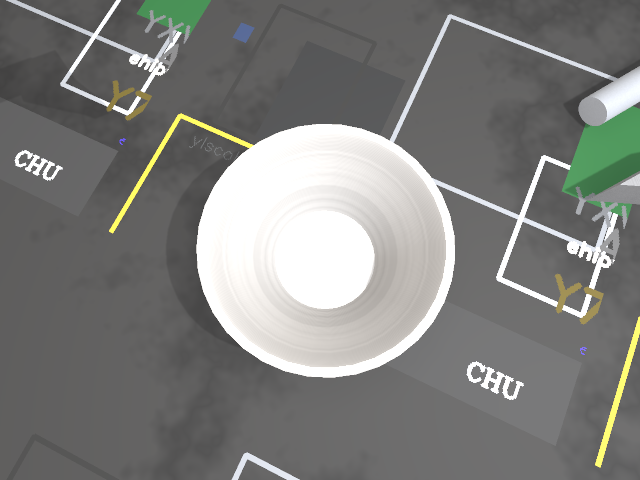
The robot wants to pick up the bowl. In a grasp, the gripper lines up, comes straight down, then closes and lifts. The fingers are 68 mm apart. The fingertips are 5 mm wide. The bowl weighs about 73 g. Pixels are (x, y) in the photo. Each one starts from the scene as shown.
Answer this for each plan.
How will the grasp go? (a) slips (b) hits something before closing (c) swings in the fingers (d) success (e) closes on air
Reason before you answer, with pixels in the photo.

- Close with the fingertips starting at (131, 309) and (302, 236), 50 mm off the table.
Way in: clear.
Between the pads: nothing. They close 7 mm short of it.
Answer: e

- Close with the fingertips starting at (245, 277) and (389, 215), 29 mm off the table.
Way in: a finger hits the bowl at (225, 276).
Answer: b
